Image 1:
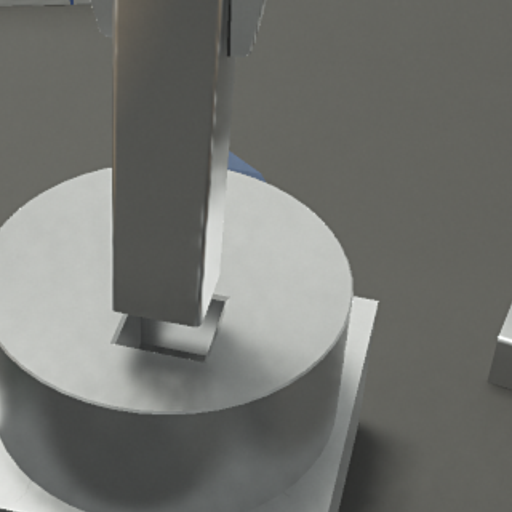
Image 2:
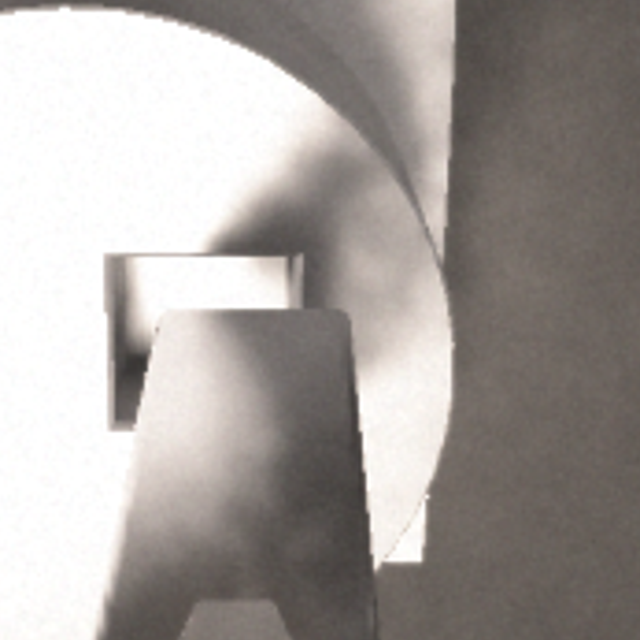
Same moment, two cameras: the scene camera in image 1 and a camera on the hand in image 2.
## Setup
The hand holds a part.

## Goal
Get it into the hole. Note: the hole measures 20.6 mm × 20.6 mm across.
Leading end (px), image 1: (166, 290)
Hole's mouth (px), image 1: (171, 319)
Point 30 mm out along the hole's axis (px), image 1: (173, 218)
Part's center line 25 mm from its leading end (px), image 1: (170, 197)
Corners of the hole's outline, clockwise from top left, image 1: (140, 282), (226, 298), (204, 359), (114, 341)
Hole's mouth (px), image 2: (202, 344)
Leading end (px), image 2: (254, 396)
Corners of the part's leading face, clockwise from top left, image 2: (157, 308), (351, 308), (347, 481), (163, 480)
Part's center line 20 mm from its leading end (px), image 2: (250, 486)
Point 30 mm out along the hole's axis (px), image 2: (198, 469)
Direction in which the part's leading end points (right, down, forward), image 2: [0.07, -0.41, 0.91]
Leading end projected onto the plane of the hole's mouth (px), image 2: (252, 343)
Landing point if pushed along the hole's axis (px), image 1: (165, 336)
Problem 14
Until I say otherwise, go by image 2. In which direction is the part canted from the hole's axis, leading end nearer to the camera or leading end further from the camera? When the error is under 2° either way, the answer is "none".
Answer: none
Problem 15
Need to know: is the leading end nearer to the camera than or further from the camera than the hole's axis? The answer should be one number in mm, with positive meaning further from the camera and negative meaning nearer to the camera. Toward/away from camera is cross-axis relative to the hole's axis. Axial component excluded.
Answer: -0.1
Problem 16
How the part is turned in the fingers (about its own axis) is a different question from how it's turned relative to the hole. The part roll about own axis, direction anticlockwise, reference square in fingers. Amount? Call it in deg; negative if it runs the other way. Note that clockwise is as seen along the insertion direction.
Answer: 0
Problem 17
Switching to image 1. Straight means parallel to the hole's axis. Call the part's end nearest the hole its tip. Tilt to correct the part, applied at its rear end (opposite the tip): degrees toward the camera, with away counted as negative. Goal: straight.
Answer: 2°
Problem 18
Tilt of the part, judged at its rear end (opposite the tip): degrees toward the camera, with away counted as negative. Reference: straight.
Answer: -2°
